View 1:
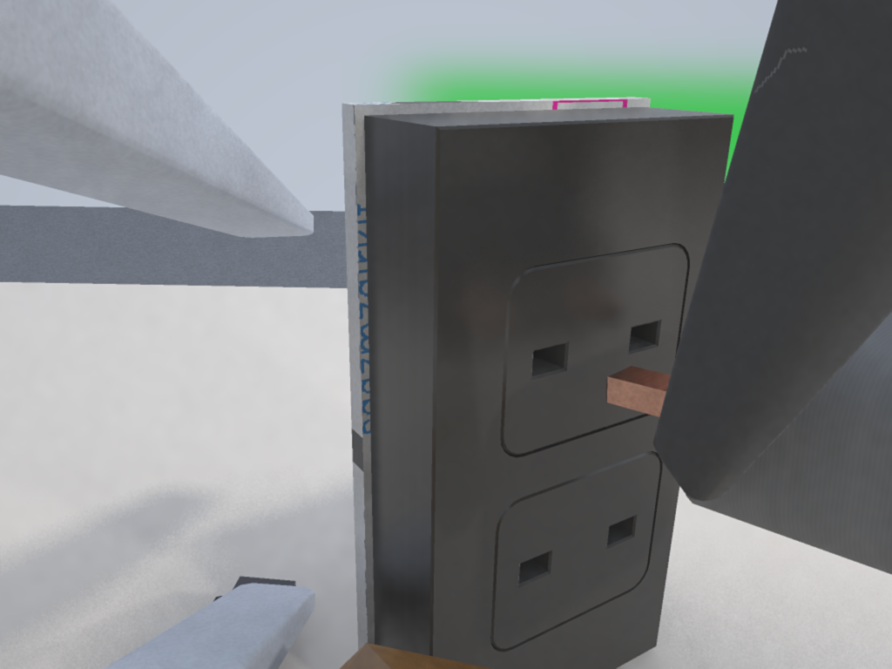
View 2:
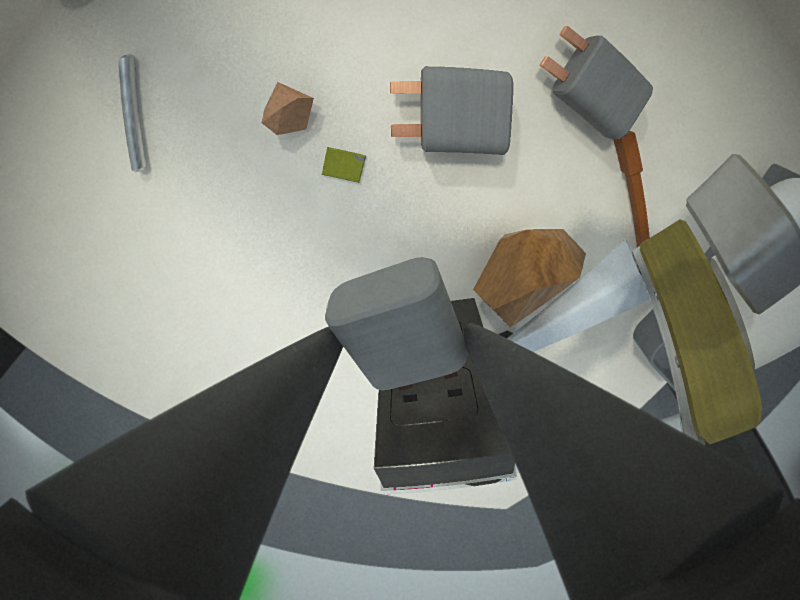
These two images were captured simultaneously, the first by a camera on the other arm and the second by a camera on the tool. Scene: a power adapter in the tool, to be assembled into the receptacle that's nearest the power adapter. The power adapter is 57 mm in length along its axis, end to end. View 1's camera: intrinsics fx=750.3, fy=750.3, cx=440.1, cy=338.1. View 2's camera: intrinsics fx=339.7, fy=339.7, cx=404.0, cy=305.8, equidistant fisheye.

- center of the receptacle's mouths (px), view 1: (599, 348)
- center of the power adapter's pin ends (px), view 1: (655, 364)
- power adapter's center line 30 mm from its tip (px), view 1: (860, 411)
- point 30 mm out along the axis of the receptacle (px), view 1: (751, 415)
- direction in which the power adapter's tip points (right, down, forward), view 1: [-0.70, -0.18, 0.69]
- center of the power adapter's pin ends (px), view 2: (428, 380)
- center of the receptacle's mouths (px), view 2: (432, 395)
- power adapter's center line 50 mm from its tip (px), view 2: (386, 302)
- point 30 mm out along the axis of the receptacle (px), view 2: (425, 350)
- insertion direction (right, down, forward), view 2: [0.16, 0.81, 0.56]
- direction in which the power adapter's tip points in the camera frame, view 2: [0.35, 0.71, 0.60]
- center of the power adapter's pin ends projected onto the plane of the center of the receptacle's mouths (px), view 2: (431, 396)
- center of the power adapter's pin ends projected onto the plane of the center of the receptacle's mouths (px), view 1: (603, 342)

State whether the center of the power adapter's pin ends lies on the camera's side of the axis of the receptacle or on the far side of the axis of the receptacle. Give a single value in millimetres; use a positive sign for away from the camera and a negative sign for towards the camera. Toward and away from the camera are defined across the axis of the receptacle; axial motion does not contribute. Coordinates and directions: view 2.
-0.9

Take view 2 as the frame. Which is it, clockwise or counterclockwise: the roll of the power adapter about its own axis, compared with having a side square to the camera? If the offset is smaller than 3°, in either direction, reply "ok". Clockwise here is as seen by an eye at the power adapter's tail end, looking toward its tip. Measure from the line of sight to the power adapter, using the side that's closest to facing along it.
clockwise

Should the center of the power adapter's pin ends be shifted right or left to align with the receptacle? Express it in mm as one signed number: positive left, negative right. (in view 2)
-0.8

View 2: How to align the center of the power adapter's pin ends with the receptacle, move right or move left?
right

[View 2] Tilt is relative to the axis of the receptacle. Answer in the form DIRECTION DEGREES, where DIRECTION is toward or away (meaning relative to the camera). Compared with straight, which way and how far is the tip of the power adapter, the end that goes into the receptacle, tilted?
away 4

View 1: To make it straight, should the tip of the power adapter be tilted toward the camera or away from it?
The tip should be tilted 8° away from the camera.

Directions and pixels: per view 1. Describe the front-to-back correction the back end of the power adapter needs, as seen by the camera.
Leaning toward the camera
